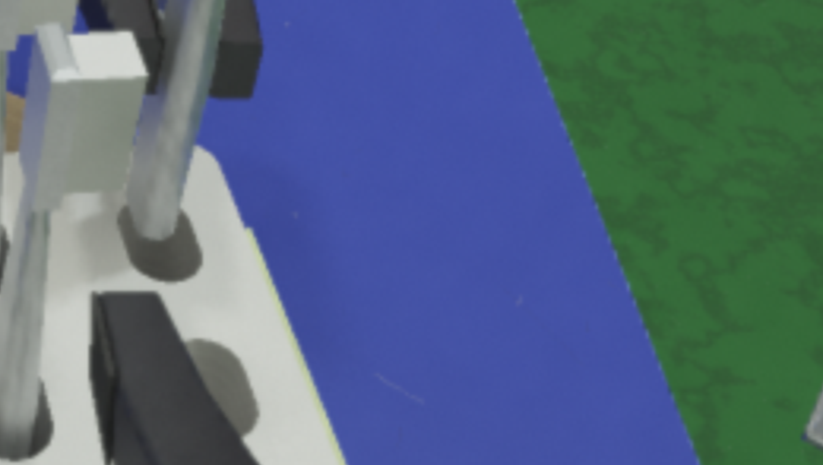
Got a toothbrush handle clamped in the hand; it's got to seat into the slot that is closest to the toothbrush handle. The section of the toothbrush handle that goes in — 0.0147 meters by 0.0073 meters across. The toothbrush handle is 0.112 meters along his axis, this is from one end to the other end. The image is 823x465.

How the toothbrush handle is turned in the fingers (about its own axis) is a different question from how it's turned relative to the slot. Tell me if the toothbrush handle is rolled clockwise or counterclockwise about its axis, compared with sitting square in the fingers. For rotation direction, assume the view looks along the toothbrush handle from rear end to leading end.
counterclockwise

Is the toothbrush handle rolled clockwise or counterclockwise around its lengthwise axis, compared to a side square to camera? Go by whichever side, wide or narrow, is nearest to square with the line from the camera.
counterclockwise

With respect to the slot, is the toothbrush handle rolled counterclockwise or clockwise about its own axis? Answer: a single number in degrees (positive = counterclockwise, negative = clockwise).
0

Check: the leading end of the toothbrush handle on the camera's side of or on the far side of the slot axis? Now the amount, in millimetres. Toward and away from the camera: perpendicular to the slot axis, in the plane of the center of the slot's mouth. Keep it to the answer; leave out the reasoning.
far side, 1.4 mm

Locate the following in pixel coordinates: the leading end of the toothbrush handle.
(146, 225)

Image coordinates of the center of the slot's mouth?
(159, 238)

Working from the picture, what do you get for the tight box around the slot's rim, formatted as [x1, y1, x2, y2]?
[117, 197, 203, 282]

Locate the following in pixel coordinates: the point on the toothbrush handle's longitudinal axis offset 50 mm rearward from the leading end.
(194, 14)

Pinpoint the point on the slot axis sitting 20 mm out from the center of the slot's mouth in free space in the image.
(177, 161)

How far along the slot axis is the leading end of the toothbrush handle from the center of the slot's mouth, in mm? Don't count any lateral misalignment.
1.3 mm

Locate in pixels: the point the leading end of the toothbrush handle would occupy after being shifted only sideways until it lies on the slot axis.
(160, 234)

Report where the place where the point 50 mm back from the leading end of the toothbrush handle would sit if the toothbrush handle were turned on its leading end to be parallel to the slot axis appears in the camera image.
(193, 13)

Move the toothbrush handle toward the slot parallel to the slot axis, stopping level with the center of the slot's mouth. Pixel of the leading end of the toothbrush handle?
(145, 230)

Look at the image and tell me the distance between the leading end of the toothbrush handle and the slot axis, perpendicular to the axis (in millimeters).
3.3 mm

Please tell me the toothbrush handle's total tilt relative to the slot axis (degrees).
0 deg
